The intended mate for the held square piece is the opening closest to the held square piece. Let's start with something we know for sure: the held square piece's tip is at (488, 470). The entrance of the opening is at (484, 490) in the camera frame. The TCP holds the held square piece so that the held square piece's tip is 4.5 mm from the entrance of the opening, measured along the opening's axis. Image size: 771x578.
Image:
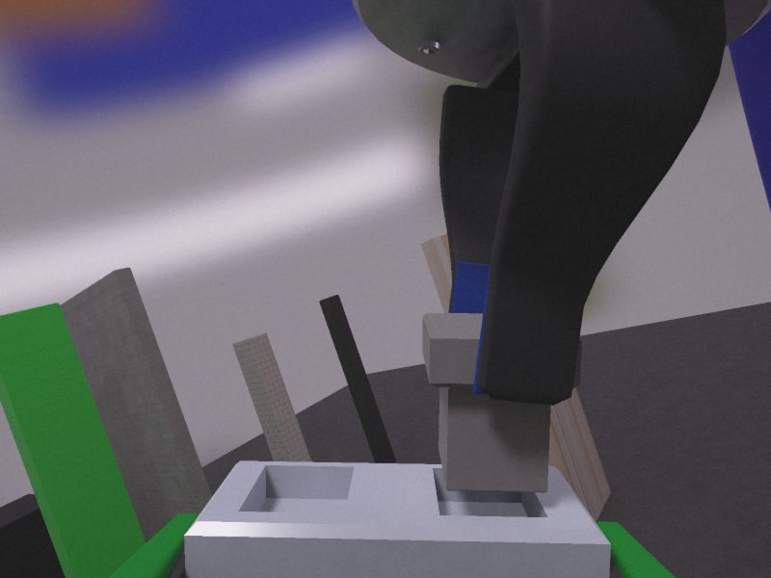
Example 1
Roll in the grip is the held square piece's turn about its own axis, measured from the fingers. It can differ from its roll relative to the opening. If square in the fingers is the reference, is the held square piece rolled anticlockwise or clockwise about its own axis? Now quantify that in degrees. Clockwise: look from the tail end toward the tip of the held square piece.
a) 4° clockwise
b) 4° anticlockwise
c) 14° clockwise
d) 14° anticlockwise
a

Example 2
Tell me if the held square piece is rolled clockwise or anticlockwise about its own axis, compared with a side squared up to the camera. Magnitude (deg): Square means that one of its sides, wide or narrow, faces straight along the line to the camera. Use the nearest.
anticlockwise, 10°
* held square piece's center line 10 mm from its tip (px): (489, 425)
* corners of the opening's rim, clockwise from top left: (432, 468), (522, 469), (548, 517), (439, 515)
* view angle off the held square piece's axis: 66°
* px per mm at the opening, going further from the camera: 2.2
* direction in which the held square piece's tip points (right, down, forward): [-0.01, 1.00, 0.09]
